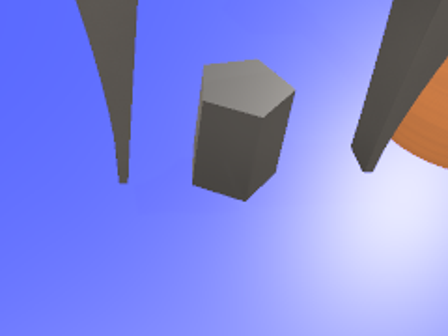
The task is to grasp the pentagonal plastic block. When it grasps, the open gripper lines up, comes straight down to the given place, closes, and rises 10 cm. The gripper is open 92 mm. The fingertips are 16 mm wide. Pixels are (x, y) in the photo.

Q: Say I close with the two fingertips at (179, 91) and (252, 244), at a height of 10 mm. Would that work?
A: Yes
